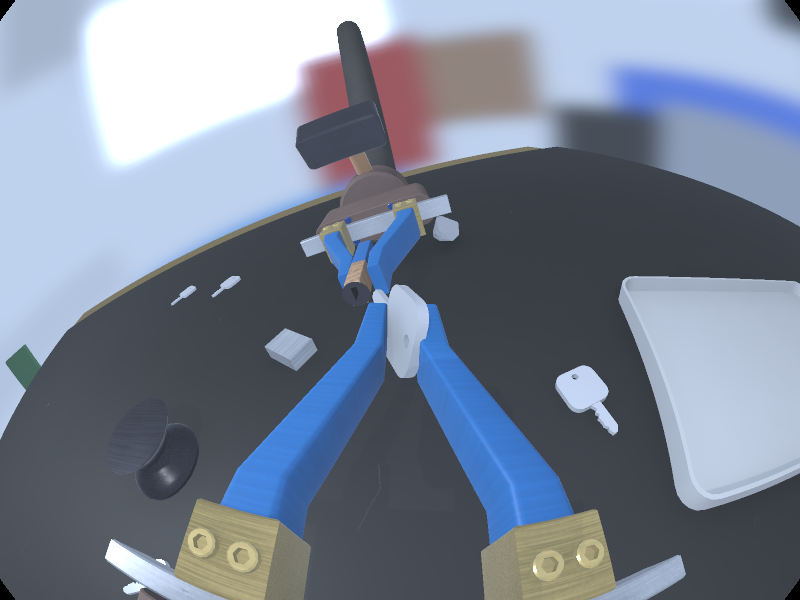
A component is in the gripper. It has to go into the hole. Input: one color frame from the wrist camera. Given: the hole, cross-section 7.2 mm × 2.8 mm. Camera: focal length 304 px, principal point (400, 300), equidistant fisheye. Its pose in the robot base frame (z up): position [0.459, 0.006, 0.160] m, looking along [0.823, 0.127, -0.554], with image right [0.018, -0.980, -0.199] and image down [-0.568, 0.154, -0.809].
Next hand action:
Swing the component's back end 17.3° left and 16.2° farther from the camera, pivoting on its tip. Twist it 30.2° counterclockwise, as seen from its back end. Shift the component 8.1 mm left and 7.0 mm farther from the camera. Then slide it straight in.
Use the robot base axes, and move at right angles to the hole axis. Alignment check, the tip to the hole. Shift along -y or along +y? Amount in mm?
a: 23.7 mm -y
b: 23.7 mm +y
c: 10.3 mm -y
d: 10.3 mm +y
d
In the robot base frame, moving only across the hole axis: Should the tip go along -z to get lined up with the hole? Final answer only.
Yes
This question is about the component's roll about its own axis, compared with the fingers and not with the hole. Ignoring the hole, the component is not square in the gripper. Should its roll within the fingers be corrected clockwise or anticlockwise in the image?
Anticlockwise
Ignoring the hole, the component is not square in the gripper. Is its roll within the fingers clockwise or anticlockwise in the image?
Clockwise
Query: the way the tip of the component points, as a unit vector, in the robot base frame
[0.91, 0.38, -0.13]
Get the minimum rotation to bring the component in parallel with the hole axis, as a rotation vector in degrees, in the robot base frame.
[0, -7, -23]
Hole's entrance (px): (356, 294)
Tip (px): (375, 295)
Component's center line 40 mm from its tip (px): (411, 340)
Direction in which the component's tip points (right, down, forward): [-0.33, -0.35, 0.87]
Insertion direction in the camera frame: [0.02, -0.55, 0.83]
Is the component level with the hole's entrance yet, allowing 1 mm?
No
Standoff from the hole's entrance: 8.0 mm
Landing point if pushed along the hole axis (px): (377, 285)
